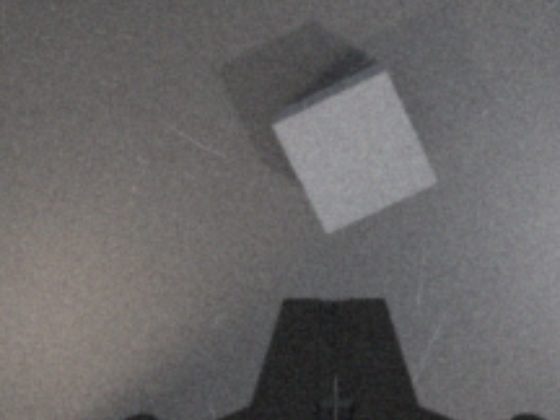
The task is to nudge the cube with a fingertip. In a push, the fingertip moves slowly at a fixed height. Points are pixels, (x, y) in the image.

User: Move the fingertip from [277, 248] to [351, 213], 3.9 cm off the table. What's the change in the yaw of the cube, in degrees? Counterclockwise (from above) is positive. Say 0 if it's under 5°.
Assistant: 27
